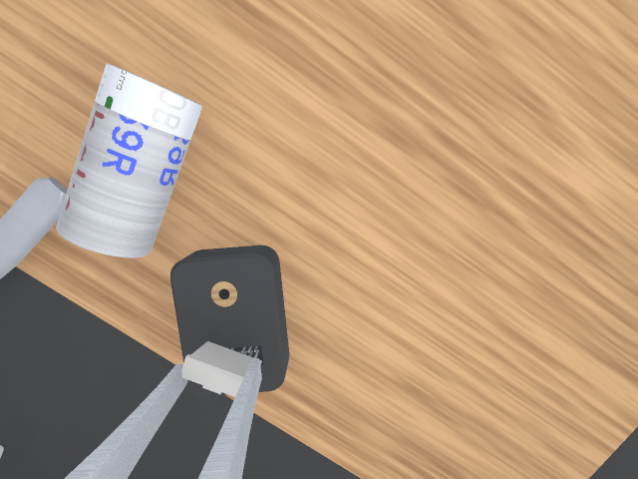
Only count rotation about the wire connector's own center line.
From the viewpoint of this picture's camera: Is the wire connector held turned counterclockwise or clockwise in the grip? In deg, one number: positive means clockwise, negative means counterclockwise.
23
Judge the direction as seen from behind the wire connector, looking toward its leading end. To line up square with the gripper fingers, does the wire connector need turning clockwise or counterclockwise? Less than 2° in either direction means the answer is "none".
counterclockwise
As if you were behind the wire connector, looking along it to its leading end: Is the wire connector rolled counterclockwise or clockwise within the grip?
clockwise
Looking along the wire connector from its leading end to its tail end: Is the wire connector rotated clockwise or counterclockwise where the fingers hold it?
counterclockwise
